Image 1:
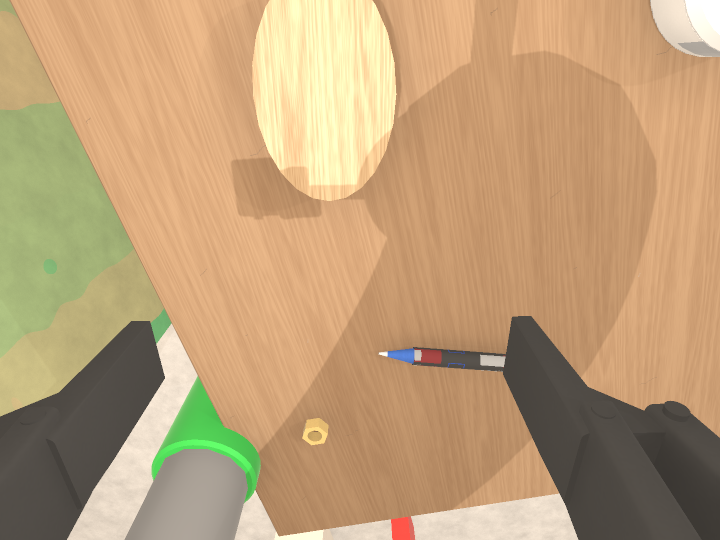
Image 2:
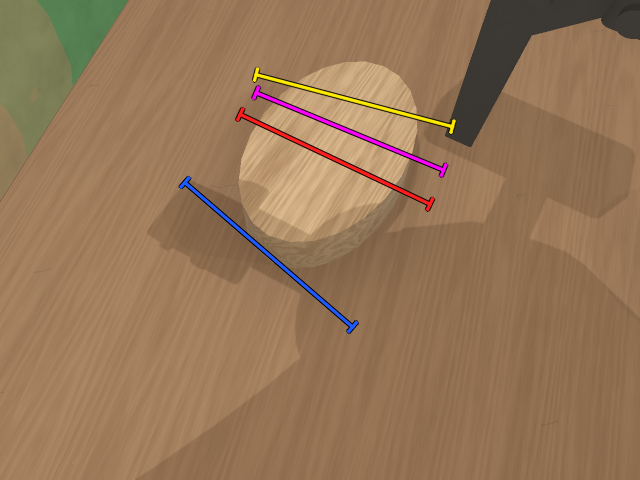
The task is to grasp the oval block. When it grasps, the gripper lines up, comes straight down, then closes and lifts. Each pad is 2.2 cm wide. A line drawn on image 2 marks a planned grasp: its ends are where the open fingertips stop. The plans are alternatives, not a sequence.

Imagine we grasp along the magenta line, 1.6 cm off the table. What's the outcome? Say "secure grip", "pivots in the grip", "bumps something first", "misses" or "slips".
secure grip

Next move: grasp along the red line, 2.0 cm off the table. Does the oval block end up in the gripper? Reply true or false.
true

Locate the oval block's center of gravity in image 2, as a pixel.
[329, 160]

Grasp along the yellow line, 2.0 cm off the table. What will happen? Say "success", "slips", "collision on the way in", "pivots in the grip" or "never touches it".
success
